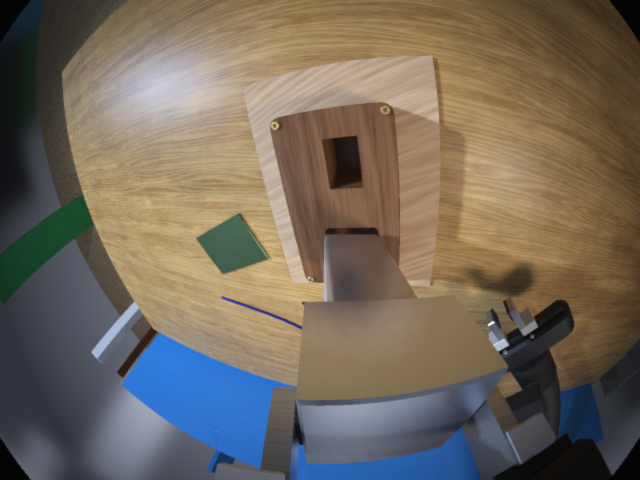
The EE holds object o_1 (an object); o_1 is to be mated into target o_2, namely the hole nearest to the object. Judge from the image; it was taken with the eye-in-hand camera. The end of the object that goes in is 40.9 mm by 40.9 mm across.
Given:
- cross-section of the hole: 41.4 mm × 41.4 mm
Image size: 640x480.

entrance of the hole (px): (353, 250)
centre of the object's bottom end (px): (350, 259)
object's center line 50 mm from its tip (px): (360, 297)
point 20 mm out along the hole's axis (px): (350, 265)
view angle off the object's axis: 27°
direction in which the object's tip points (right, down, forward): [0.00, -0.35, 0.94]
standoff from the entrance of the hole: 15 mm
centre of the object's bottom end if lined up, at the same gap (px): (351, 261)
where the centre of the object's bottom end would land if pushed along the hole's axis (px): (353, 248)
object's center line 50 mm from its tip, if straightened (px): (338, 309)
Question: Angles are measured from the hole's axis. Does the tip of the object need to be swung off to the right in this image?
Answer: Yes.
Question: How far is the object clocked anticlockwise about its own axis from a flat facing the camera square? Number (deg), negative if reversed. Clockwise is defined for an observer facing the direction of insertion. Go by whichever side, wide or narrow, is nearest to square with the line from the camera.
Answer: -17
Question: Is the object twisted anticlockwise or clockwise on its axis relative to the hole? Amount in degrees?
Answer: clockwise, 8°
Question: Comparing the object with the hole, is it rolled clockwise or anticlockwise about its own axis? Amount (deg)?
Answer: clockwise, 8°
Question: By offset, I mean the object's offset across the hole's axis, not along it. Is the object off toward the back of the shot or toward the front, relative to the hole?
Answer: Toward the front
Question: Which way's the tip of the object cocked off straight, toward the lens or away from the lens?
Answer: Away
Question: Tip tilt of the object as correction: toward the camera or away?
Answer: As correction, the tip should be tilted 14° toward the camera.
